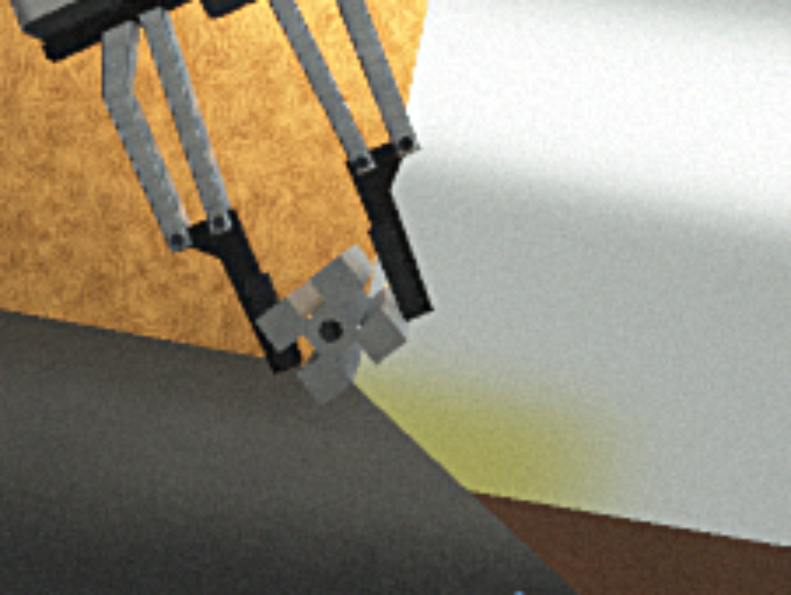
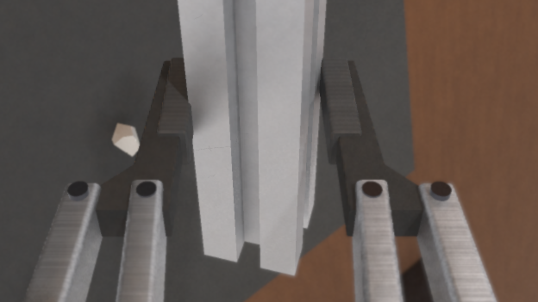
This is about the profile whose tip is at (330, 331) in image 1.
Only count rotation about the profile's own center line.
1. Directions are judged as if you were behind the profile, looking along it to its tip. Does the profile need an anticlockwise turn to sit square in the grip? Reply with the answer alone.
Yes

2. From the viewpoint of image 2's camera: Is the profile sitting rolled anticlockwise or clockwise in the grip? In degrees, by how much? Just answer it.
16° clockwise
